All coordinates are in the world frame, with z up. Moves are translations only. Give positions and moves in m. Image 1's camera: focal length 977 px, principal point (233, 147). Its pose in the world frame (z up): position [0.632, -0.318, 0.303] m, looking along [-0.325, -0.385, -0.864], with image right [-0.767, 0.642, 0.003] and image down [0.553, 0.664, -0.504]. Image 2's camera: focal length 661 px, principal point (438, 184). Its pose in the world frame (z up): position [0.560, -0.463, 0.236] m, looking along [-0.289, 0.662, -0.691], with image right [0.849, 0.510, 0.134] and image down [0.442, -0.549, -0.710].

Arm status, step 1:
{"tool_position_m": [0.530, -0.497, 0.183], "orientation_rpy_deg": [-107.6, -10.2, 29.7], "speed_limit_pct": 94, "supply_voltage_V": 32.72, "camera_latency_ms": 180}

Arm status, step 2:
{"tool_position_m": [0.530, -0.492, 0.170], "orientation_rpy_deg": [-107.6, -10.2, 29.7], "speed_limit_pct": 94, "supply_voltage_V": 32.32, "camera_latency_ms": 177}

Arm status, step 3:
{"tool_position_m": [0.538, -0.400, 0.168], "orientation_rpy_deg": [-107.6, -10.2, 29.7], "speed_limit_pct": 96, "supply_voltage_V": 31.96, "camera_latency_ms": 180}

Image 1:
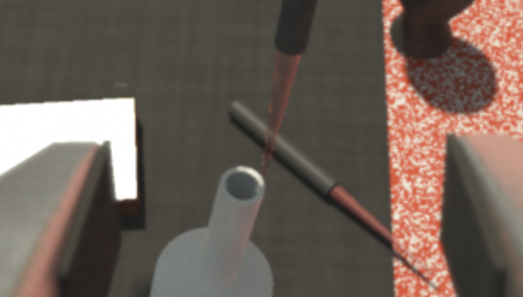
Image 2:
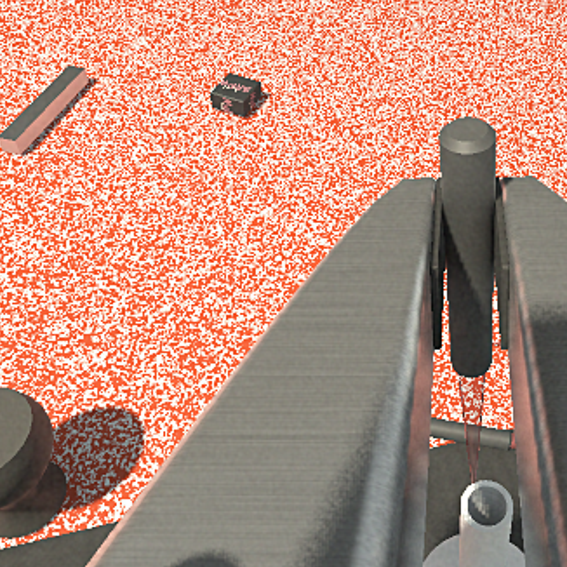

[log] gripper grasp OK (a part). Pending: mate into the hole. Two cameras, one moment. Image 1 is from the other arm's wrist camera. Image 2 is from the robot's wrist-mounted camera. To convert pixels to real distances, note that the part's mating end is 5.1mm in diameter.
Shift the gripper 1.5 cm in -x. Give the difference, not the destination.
[-0.015, 0.000, 0.000]
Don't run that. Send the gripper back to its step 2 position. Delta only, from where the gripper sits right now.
[-0.008, -0.092, 0.002]
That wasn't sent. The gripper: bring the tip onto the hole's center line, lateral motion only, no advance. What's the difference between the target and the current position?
[0.004, -0.002, 0.001]
